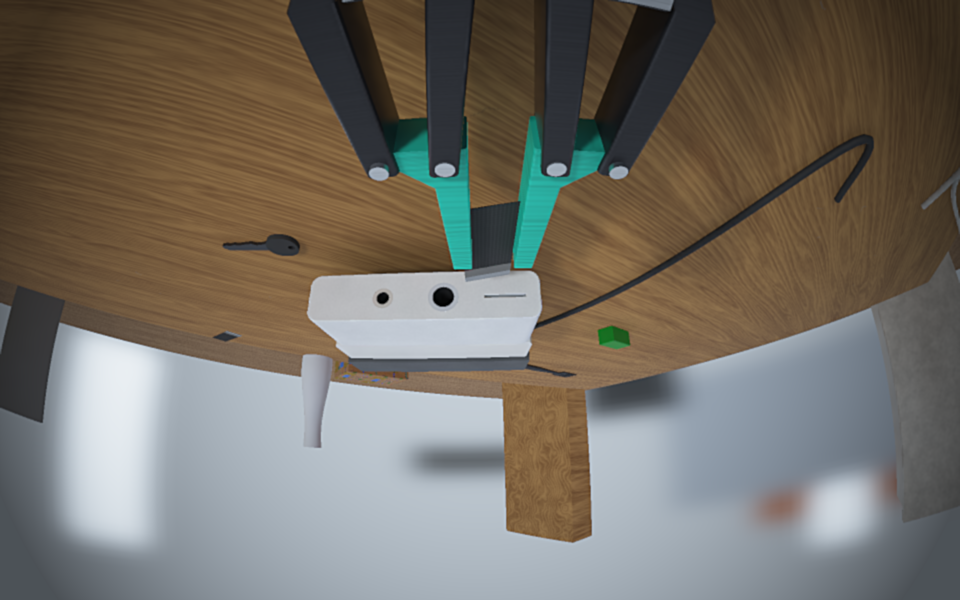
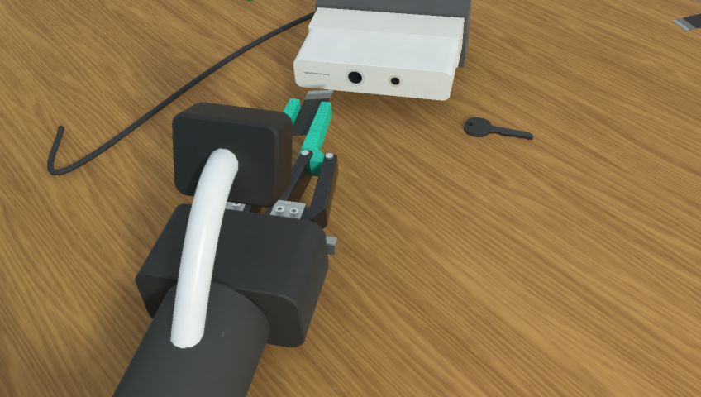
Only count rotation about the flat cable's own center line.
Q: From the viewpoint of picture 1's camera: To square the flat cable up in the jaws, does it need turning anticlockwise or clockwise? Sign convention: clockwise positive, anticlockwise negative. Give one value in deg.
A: 10
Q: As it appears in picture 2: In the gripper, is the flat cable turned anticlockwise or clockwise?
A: anticlockwise
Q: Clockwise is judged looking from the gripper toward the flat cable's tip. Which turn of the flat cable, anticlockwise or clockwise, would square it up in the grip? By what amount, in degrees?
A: 10 degrees clockwise
